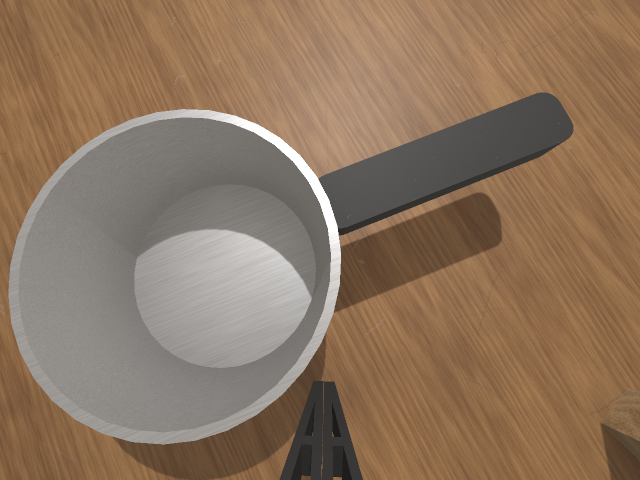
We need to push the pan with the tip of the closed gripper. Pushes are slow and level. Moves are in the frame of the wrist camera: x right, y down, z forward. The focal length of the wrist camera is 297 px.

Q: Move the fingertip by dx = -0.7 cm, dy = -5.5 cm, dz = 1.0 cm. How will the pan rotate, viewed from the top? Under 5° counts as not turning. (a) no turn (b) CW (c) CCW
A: c
